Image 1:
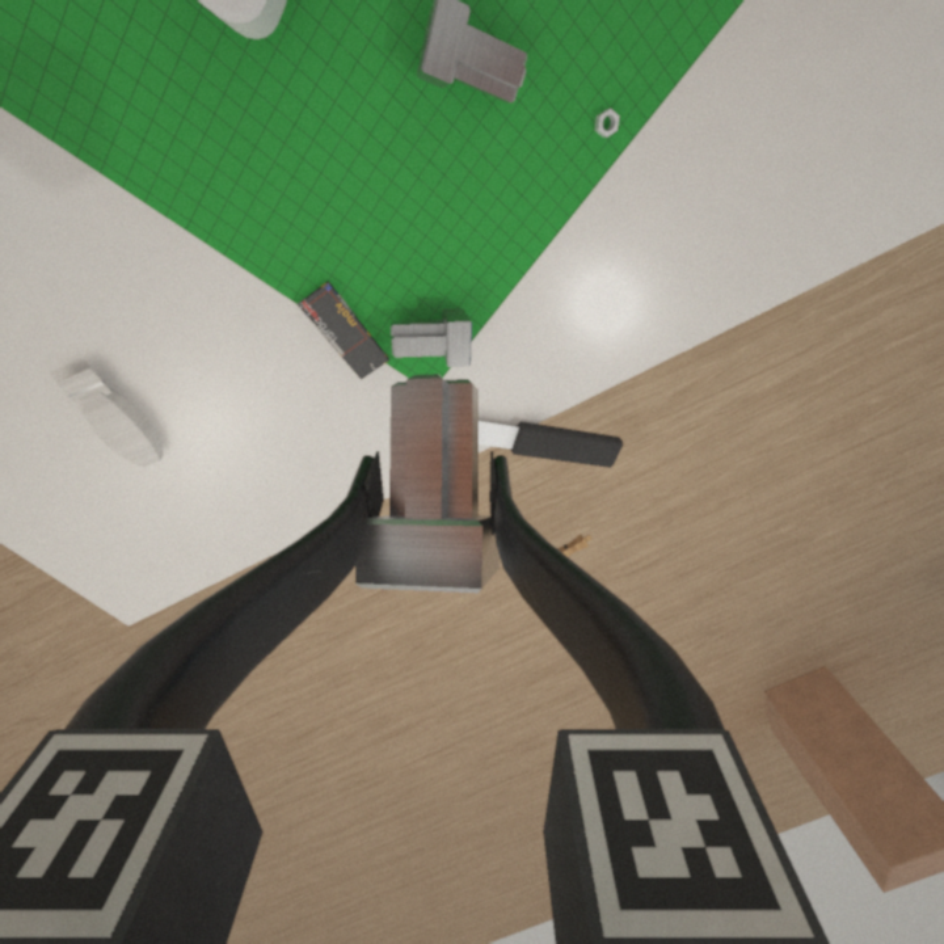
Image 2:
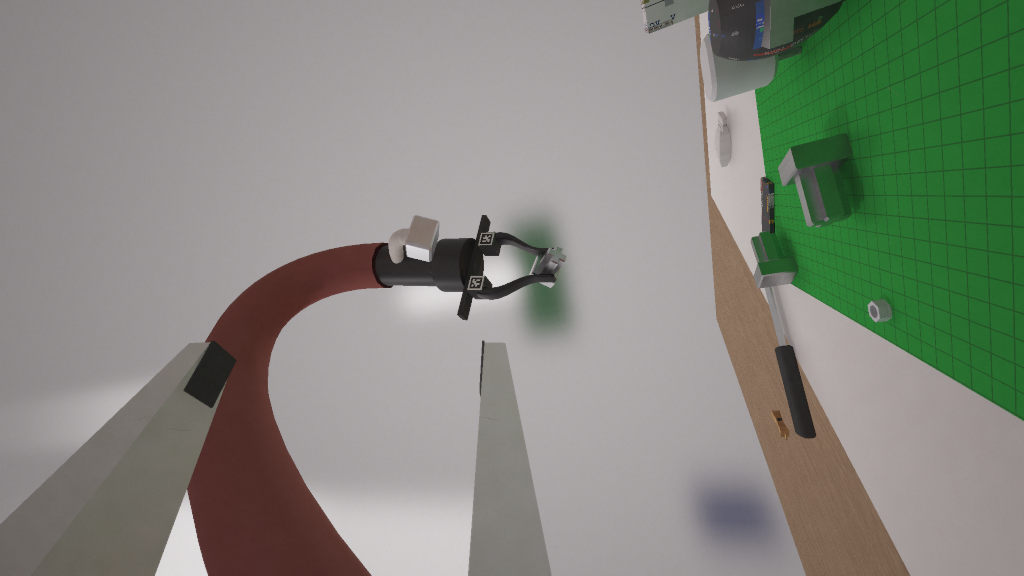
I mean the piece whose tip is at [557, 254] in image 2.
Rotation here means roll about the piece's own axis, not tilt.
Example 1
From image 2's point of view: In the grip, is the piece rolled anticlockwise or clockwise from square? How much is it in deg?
Clockwise, 11°
